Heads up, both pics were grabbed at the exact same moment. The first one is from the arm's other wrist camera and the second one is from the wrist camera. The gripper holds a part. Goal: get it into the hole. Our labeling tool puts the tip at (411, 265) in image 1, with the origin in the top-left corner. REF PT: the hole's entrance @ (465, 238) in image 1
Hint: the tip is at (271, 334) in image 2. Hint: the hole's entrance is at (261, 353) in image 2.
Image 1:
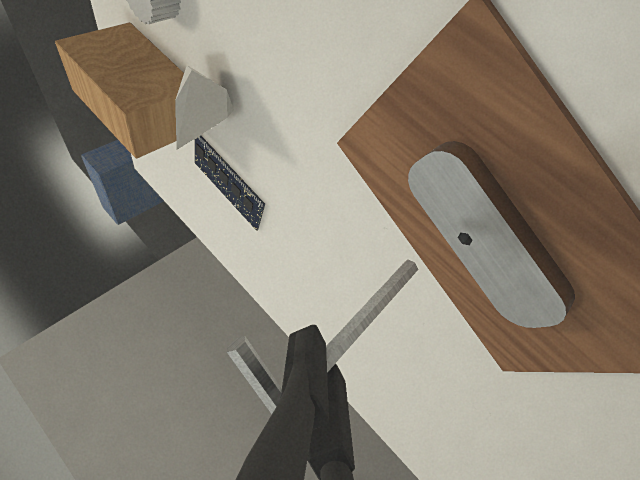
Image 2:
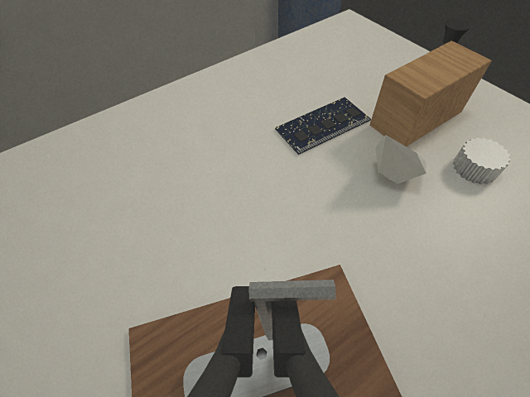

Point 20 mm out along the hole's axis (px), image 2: (259, 346)
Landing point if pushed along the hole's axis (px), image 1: (451, 226)
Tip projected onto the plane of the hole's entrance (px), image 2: (272, 345)
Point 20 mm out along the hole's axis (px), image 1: (436, 268)

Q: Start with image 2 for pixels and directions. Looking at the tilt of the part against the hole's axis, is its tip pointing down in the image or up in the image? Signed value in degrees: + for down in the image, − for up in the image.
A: -1

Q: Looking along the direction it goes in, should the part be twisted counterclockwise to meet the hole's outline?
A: Yes.
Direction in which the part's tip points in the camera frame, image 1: [0.66, -0.55, 0.51]

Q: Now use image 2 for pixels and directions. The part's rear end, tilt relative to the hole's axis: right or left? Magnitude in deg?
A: 2° left

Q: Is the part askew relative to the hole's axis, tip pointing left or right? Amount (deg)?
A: 2° right

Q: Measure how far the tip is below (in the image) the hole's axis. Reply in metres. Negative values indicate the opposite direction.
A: -0.0038

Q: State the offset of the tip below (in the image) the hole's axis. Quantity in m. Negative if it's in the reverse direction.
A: -0.0038
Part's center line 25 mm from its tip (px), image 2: (267, 321)
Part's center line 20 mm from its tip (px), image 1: (377, 302)
